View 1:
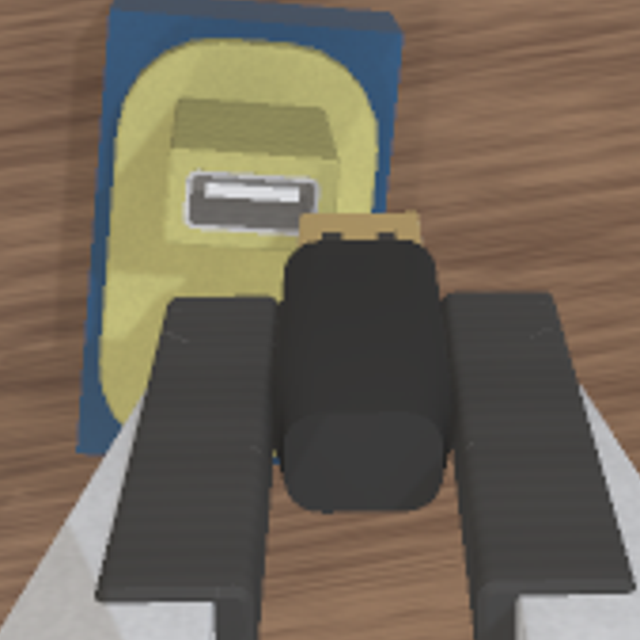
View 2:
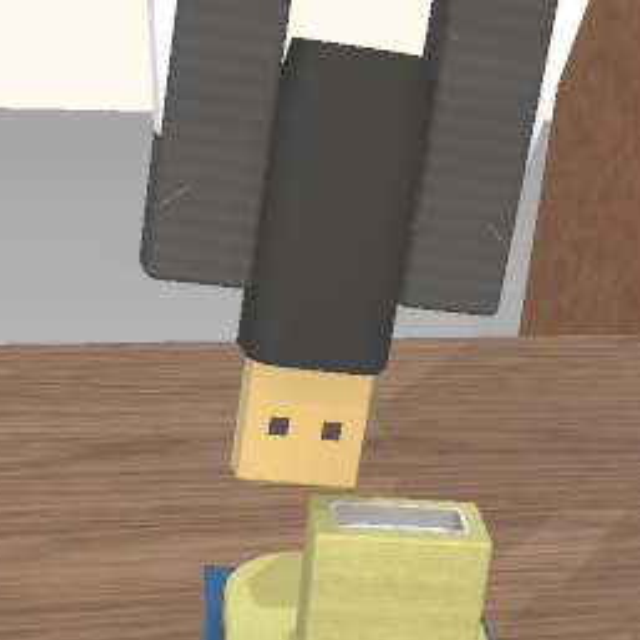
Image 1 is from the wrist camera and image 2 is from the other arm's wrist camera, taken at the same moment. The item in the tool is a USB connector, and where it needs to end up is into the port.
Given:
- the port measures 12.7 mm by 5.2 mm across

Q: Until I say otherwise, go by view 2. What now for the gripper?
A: Swing the USB connector's tail end 3.2° left and 6.9° closer to the camera, pivoting on its leading end. Turn it 6.9° clockwise, as seen from its tail end. Move the USB connector 11 mm right. Then slide it straight in.
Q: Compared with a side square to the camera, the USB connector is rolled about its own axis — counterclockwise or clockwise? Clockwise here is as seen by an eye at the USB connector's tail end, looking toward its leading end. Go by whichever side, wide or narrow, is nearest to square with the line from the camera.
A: Counterclockwise
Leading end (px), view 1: (359, 232)
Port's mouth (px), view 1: (251, 203)
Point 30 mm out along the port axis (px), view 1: (258, 312)
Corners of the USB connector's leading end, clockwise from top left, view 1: (299, 213), (418, 211), (418, 252), (300, 254)
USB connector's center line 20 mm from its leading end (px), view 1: (361, 328)
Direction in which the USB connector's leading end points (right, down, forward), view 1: [-0.01, -0.26, 0.97]
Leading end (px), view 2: (292, 477)
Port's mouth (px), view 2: (399, 517)
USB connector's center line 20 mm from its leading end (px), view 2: (323, 277)
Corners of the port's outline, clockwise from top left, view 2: (334, 503), (457, 510), (465, 531), (338, 525)
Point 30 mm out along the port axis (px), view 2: (436, 219)
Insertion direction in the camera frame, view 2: [-0.07, 0.89, 0.46]
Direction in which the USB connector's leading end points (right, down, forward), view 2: [-0.14, 0.93, 0.35]
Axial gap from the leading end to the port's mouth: 3 mm
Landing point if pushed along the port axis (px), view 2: (289, 506)
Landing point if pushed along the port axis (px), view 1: (356, 223)
